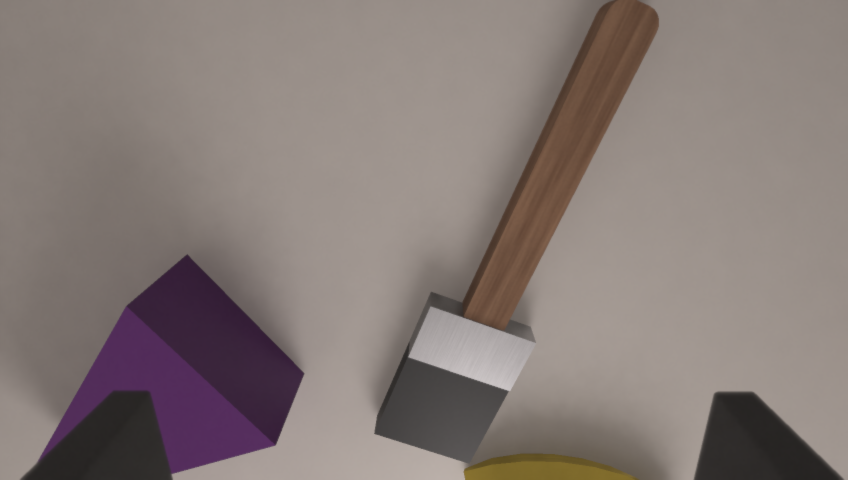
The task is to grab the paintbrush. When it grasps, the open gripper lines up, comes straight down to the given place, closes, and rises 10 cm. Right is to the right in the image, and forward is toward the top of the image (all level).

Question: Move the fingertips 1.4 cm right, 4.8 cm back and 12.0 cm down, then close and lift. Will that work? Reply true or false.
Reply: true

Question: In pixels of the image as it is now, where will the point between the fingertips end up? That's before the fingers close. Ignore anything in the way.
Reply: [465, 323]
